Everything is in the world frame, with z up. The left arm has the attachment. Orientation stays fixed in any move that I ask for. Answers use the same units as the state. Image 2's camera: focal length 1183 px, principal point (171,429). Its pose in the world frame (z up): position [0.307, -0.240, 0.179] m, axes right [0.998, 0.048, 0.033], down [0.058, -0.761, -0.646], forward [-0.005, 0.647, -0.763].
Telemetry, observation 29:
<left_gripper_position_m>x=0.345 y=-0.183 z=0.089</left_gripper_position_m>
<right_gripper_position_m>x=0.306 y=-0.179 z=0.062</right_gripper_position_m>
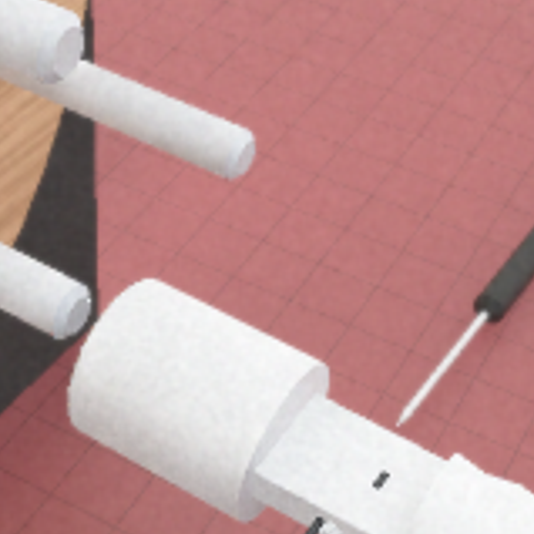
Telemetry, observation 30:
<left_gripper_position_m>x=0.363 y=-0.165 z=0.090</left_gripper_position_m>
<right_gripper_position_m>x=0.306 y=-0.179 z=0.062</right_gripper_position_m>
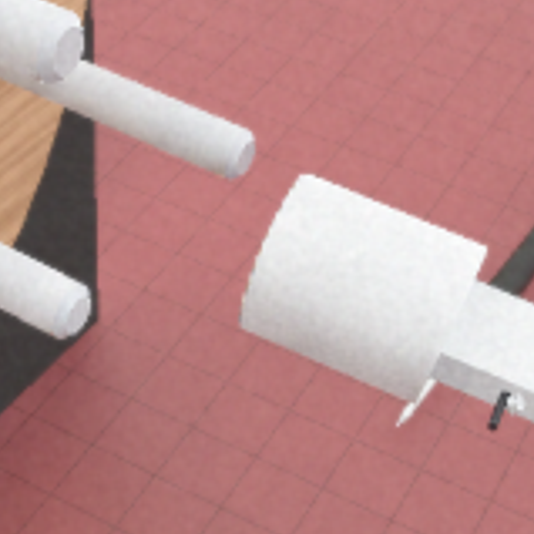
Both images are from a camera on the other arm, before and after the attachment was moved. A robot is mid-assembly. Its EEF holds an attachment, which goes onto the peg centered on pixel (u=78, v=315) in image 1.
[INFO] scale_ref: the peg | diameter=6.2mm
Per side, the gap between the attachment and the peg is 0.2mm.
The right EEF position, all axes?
x=0.306 y=-0.179 z=0.062
